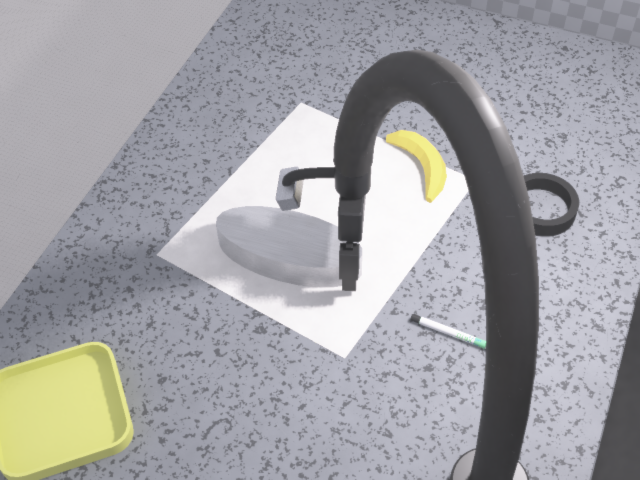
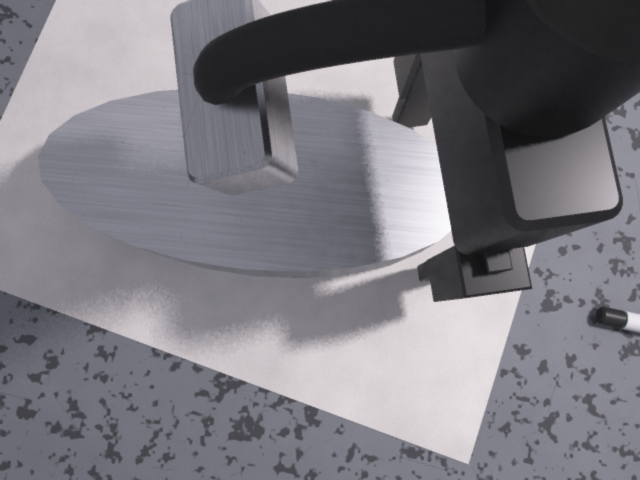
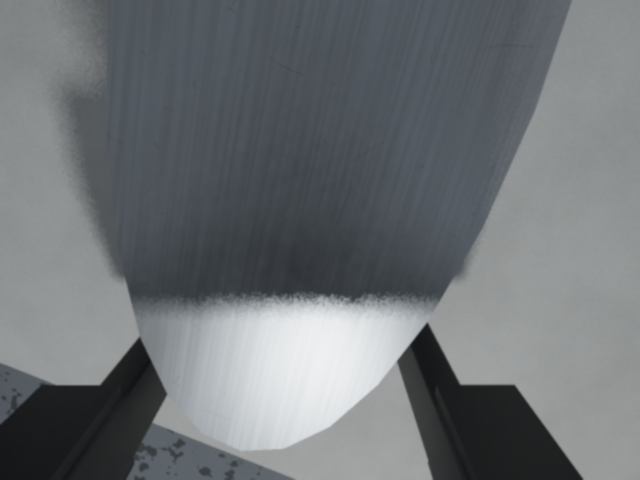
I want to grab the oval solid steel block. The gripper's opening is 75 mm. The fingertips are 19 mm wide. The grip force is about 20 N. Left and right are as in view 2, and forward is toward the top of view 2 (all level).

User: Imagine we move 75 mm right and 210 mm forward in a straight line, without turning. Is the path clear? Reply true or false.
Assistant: false
